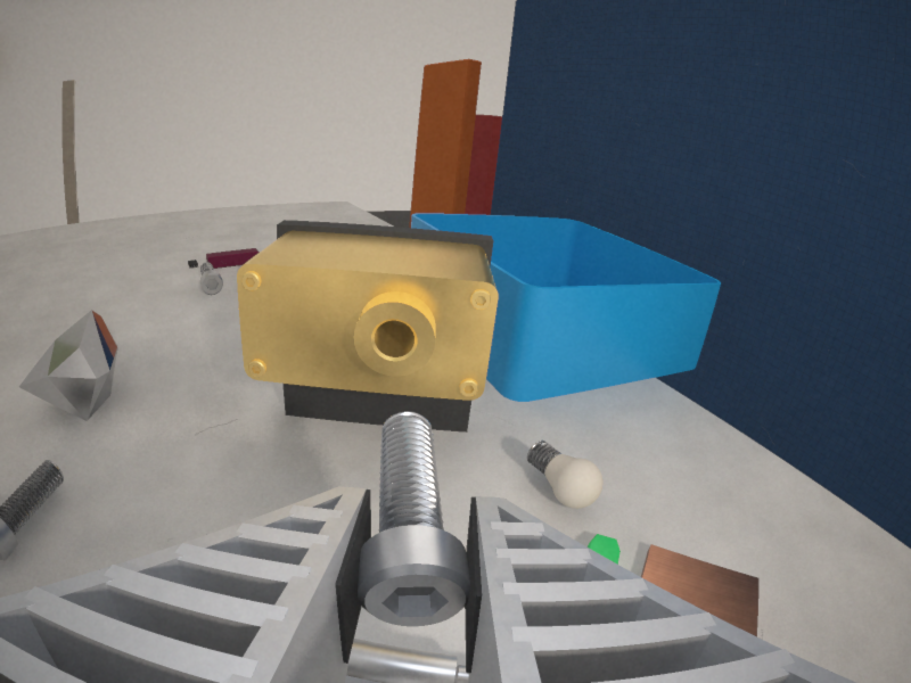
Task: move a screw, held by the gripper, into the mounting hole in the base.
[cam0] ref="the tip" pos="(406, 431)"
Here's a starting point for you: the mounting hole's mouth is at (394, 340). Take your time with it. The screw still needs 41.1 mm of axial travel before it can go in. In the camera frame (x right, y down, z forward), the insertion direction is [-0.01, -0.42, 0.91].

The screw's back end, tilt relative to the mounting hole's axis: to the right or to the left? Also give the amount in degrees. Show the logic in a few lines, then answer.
Tip at (406, 431)
30 mm back along its center line: (411, 529)
If it were straight, that would be at (396, 526)
The difference has a component of 14.9 px to the right
At about 5.49 px/mm, that's 14.9 / 5.49 = 2.7 mm
Its back end leans asin(2.7 / 30) = 5° that way, so its tip points to the left
Answer: right, 5 deg
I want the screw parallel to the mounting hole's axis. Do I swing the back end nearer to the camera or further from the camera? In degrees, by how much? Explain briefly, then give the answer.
If it were straight, the screw would be seen about 36° from end-on
It's seen about 38° from end-on
Its back end leans 38 - 36 = 2° further from the camera, so its tip points nearer to the camera
Answer: nearer, 2 deg
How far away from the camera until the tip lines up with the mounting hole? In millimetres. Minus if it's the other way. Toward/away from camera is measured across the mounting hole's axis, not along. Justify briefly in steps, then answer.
Tip at (406, 431), mounting hole at (394, 340)
Gap along the axis ≈ 41.1 mm
Pushed straight in, it lands at (416, 352)
Its miss has a component of 7.8 px further from the camera
Scale that way ≈ 2.96 px/mm
Offset = 7.8 / 2.96 = 2.6 mm
Answer: -2.6
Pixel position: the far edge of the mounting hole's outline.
(391, 358)
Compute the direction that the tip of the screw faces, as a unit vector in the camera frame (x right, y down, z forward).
[-0.10, -0.45, 0.89]
